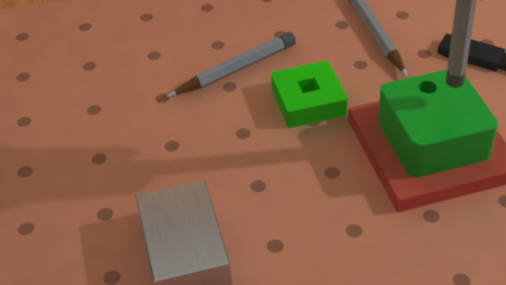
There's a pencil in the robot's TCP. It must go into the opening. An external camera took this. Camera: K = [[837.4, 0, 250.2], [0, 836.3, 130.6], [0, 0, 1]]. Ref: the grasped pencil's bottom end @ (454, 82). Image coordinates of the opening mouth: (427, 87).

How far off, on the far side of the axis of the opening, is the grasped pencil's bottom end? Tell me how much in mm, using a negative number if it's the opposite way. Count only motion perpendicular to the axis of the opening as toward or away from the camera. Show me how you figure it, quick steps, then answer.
Leading end at (454, 82), opening at (427, 87)
Gap along the axis ≈ 13.4 mm
Pushed straight in, it lands at (451, 100)
Its miss has a component of 10.2 px toward the camera
Scale that way ≈ 1.21 px/mm
Offset = 10.2 / 1.21 = 8.4 mm
Final answer: -8.4

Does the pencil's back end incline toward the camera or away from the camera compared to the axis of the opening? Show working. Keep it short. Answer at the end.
If it were straight, the pencil would be seen about 49° from end-on
It's seen about 43° from end-on
Its back end leans 49 - 43 = 6° toward the camera, so its leading end points away from the camera
Final answer: toward

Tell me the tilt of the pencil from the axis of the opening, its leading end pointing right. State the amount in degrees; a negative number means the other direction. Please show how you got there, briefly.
Leading end at (454, 82)
50 mm back along its center line: (464, 12)
If it were straight, that would be at (468, 6)
The difference has a component of 2.5 px left
At about 2.1 px/mm, that's 2.5 / 2.1 = 1.2 mm
Its back end leans asin(1.2 / 50) = 1° that way, so its leading end points right
Final answer: +1
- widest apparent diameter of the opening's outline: 19 px
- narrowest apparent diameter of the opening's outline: 12 px
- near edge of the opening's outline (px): (426, 93)
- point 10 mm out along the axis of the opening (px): (429, 73)
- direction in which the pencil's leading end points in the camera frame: [0.09, 0.63, 0.77]
